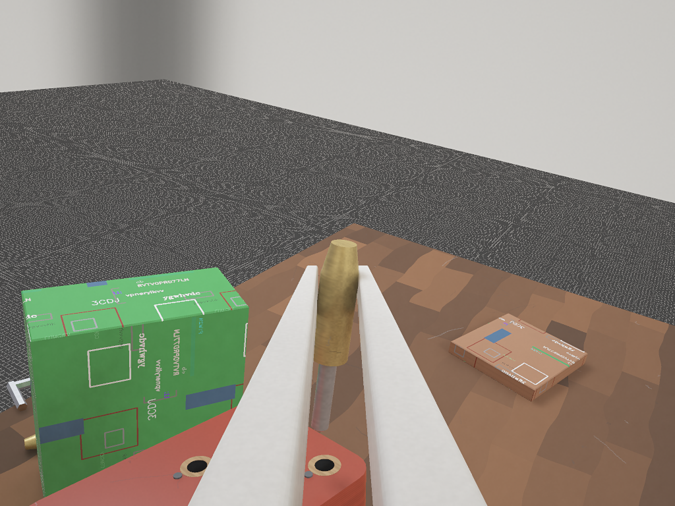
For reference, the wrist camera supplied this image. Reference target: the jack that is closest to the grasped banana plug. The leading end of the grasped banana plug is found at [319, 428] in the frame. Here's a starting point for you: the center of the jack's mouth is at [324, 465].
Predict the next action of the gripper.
Swing the grasped banana plug's rear end 7° left, pivoting on its tip. Shift the grasped banana plug 1.1 mm right. Then push it straight in.
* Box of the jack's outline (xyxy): [314, 459, 334, 471]
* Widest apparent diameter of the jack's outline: 20 px
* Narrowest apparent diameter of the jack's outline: 13 px
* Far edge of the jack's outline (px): [324, 458]
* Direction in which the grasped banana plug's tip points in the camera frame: [-0.12, 0.95, 0.29]
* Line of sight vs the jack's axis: 54°
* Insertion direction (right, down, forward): [0.00, 0.96, 0.29]
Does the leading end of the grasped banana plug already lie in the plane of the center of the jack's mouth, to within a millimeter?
No
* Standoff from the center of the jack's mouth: 10.2 mm
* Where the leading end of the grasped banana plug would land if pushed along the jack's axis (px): [319, 466]
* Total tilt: 7°
